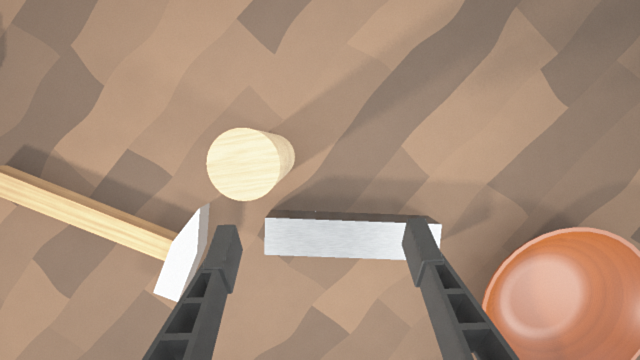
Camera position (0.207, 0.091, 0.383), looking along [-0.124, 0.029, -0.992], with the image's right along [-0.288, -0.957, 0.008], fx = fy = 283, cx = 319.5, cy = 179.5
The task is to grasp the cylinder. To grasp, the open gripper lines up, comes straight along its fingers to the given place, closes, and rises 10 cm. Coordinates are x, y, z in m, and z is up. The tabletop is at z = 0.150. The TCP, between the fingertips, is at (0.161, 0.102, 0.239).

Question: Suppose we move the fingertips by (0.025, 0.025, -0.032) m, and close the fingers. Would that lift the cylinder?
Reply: No
